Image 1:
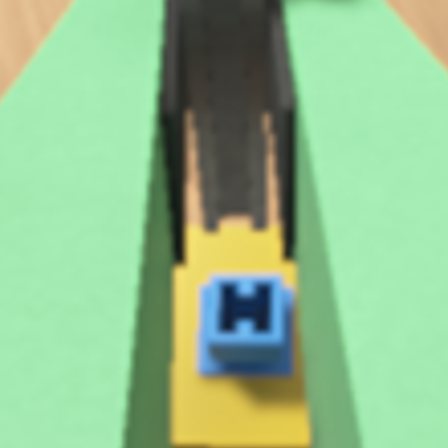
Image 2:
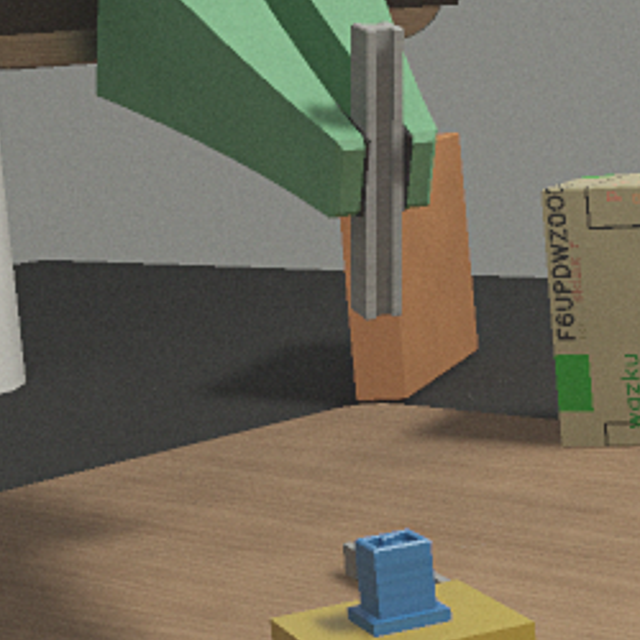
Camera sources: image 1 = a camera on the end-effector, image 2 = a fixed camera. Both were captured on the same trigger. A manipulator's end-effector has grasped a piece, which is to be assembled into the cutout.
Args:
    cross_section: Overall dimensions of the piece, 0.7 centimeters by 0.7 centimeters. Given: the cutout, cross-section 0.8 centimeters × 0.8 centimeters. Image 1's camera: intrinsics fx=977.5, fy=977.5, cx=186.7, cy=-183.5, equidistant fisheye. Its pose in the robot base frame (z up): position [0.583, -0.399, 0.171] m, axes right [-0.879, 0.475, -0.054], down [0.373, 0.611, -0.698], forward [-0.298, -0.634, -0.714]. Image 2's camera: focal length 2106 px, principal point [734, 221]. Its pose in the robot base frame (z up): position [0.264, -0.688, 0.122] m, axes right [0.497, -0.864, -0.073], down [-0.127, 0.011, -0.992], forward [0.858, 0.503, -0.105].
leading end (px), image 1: [234, 207]
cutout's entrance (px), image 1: [245, 308]
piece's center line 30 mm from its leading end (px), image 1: [224, 19]
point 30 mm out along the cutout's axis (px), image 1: [245, 243]
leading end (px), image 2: [376, 313]
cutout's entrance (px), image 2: [392, 539]
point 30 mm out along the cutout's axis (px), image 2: [377, 382]
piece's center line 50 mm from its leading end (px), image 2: [377, 49]
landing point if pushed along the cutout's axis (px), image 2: [397, 537]
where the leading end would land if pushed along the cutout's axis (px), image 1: [238, 309]

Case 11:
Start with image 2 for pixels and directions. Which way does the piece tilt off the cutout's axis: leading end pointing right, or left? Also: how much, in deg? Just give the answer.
left, 5.1°

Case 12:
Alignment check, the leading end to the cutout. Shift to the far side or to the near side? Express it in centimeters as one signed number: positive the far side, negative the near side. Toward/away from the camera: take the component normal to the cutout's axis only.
-0.06

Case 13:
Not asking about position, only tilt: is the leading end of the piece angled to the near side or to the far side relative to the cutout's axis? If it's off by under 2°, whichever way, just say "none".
far side

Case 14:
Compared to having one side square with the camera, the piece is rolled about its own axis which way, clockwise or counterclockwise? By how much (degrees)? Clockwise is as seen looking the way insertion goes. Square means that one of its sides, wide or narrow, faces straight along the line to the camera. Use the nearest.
Unclear from this view: somewhere between 1.0° clockwise and 31.0° counterclockwise. I'd look again from closer, or from another side.

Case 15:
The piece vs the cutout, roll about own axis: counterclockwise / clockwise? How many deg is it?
counterclockwise, 3.5°

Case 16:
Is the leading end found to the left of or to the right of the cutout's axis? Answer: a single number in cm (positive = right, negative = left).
0.10

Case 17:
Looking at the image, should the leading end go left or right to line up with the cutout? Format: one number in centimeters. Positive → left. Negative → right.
0.10

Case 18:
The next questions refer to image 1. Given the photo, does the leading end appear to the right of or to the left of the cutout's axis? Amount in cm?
left, 0.11 cm

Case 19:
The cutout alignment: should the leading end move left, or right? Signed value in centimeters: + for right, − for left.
0.11
